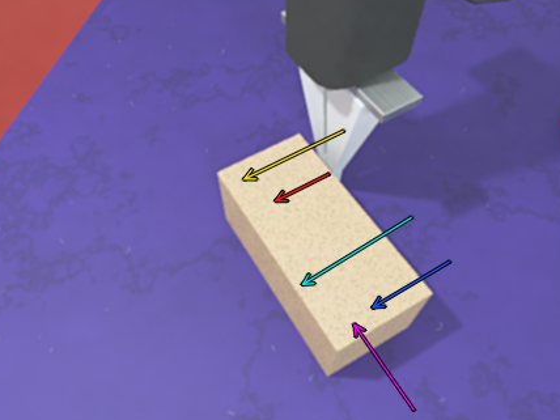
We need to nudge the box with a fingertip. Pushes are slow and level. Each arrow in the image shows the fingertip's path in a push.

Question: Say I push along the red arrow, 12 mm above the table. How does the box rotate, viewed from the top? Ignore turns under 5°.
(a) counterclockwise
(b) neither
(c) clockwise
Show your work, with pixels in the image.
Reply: The push goes from [328, 174] to [275, 200].
In the image, it goes mostly left.
The center of mass is at [312, 250]. Projected to the push's height, it's at [311, 260].
The push's line passes above the center of mass.
Pushing left, above the center of mass, turns it counterclockwise.
Answer: a
